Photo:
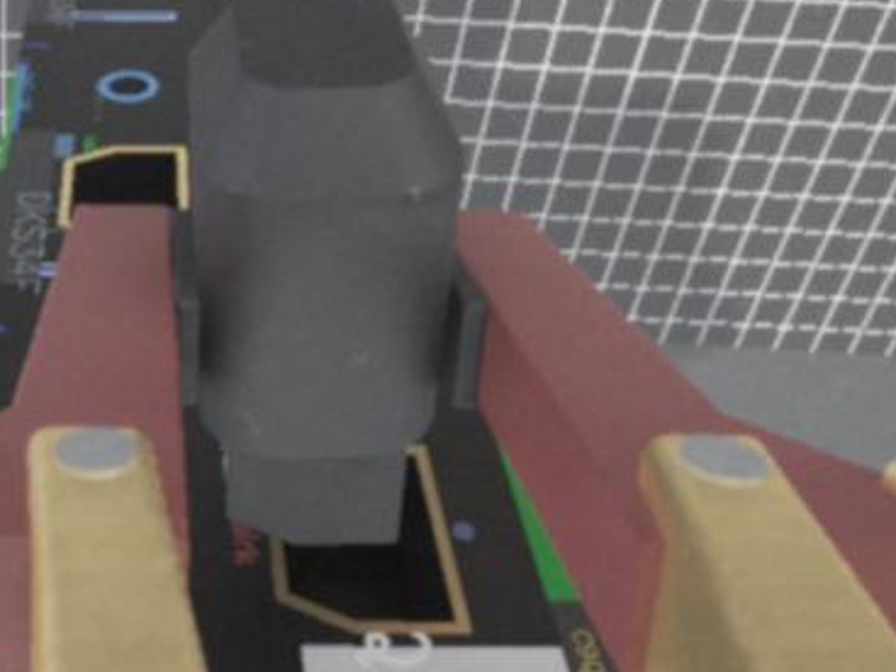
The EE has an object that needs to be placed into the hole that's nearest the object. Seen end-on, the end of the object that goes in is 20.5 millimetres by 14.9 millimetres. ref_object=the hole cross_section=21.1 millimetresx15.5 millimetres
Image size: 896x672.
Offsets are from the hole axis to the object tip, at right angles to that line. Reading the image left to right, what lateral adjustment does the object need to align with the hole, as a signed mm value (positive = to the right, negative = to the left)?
+6.3 mm
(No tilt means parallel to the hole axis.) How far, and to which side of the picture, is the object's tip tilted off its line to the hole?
2° to the right
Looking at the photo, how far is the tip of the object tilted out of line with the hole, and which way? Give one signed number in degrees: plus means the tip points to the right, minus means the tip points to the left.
2°
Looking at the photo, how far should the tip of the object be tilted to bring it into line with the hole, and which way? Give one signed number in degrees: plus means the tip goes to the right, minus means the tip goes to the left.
-2°
